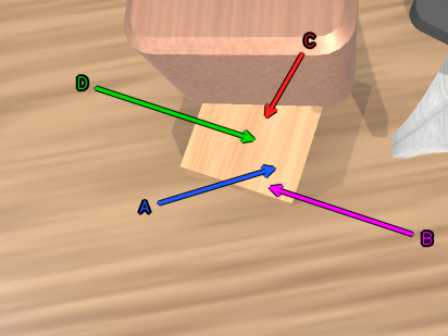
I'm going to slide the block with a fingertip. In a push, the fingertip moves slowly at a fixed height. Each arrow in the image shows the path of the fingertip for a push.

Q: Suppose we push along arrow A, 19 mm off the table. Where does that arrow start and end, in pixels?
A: From (159, 203) to (272, 168)

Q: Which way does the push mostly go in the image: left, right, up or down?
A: right

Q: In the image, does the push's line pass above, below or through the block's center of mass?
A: Below it

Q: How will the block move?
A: It slides, and turns counterclockwise by about 20° (seen from above).
